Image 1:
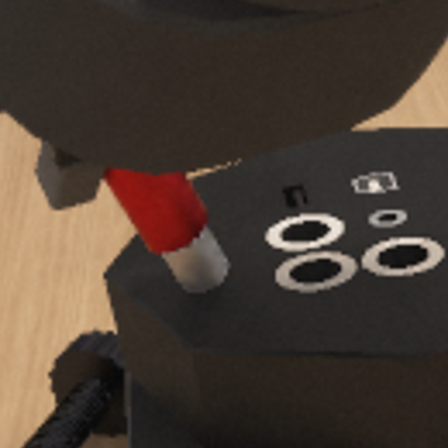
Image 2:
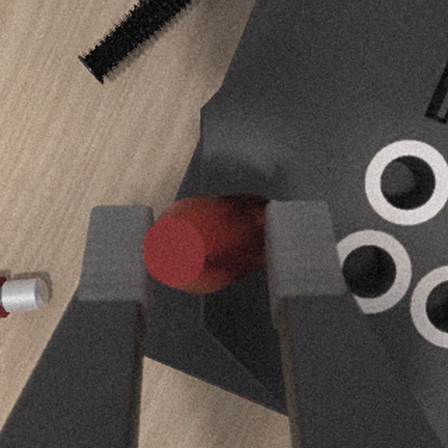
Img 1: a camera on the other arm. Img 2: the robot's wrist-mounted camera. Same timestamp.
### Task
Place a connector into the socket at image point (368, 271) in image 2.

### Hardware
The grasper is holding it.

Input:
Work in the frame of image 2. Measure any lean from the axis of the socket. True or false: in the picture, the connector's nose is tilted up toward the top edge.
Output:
True

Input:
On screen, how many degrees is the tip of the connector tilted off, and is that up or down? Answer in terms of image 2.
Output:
3°, up

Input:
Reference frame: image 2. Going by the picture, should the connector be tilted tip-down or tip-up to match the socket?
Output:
tip-down

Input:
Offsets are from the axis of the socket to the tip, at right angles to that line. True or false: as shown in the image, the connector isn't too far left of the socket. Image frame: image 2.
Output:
False

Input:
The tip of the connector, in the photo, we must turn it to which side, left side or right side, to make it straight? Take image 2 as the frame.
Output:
left

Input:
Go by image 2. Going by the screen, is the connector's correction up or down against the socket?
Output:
The correction is down on the screen.
